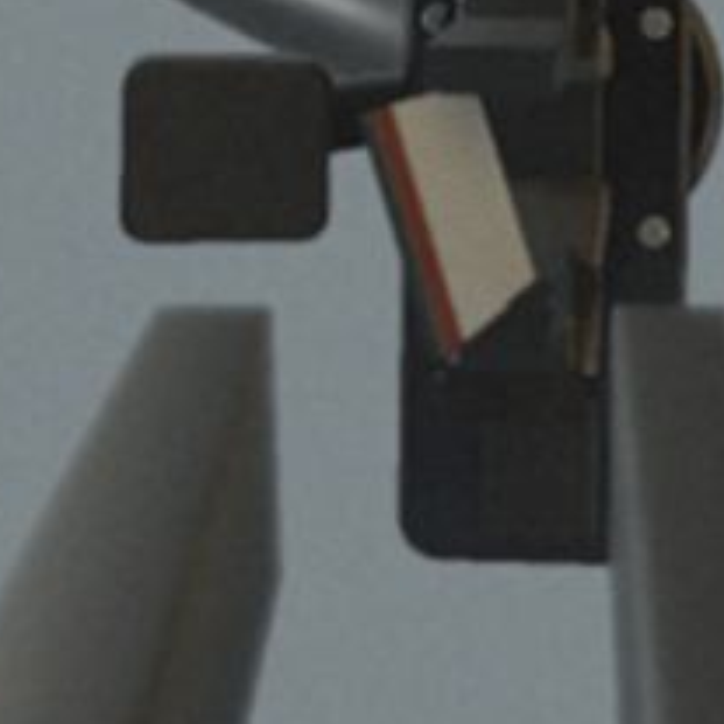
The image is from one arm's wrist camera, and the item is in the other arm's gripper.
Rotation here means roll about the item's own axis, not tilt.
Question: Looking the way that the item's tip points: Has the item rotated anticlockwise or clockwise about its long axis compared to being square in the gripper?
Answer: clockwise
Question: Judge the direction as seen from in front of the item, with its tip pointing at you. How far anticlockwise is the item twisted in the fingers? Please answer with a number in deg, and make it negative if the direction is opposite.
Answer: 19
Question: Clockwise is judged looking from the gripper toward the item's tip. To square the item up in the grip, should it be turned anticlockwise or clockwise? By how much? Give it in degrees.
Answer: 19° anticlockwise
